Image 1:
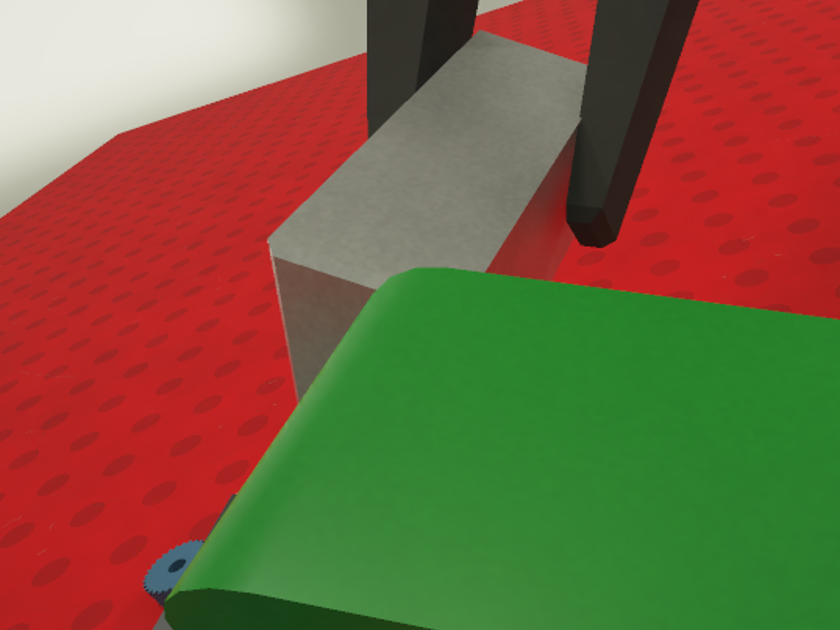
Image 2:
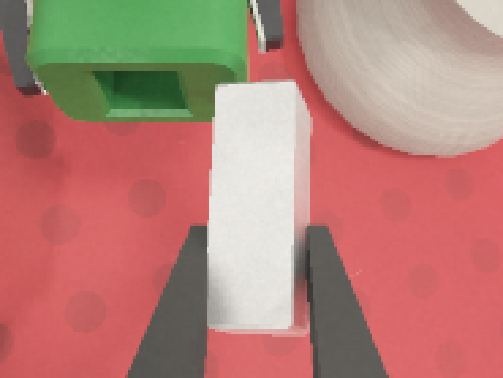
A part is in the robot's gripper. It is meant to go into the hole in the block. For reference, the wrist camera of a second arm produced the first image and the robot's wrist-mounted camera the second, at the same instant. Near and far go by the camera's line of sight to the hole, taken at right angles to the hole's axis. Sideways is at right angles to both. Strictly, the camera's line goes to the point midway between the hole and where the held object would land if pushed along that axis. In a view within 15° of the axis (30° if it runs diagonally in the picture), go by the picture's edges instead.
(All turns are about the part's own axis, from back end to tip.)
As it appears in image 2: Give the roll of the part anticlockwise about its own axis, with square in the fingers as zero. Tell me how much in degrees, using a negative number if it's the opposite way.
11.7
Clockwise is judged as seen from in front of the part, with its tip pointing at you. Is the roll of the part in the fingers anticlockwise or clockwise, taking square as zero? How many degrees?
11.7° clockwise
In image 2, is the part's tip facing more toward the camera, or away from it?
away
